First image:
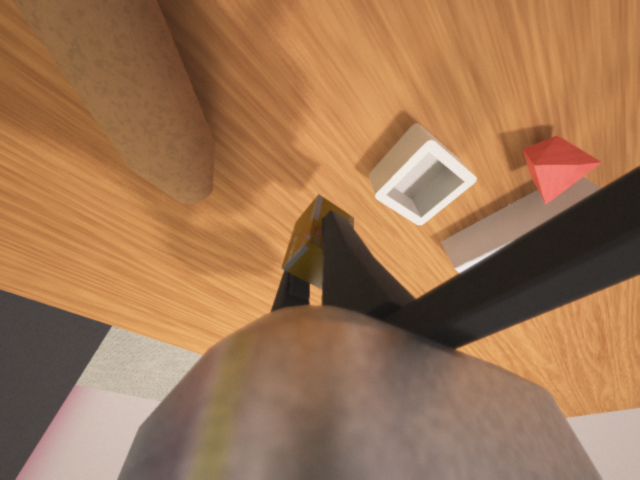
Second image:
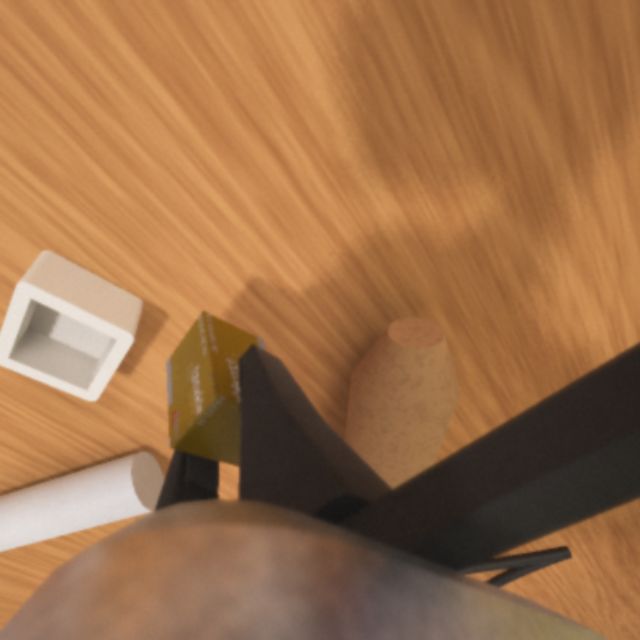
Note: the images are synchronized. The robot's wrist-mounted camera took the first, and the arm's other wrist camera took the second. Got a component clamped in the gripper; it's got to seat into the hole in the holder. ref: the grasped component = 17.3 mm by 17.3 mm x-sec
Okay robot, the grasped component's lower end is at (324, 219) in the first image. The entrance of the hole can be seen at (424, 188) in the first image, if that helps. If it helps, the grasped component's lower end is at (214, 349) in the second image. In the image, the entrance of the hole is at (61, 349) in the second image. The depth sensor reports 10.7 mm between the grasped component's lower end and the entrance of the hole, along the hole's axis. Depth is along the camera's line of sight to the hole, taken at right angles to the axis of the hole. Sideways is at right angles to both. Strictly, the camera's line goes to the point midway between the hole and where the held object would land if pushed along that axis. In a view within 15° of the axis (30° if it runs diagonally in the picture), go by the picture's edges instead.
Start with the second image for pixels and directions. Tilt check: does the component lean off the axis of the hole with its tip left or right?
left
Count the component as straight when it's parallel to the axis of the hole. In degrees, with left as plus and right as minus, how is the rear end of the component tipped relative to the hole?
-7.7°
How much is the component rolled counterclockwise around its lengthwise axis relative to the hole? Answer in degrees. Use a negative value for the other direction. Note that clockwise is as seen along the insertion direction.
-0.4
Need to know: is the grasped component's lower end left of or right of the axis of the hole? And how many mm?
37.1 mm right
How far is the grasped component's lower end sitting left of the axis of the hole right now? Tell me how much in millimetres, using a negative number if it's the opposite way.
-37.1
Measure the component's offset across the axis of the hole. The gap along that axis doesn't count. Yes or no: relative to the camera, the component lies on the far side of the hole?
No
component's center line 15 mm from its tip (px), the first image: (320, 243)
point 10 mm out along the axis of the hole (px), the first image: (432, 202)
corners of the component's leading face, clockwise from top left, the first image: (319, 194), (352, 216), (328, 240), (297, 221)
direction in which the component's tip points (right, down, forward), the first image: [0.11, -0.66, 0.75]
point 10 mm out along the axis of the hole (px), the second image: (50, 372)
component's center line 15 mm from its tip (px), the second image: (221, 392)
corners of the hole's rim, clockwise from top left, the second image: (30, 298), (117, 339), (87, 391), (8, 358)
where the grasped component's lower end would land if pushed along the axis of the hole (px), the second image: (215, 325)
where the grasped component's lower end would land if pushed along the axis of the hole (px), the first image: (323, 204)
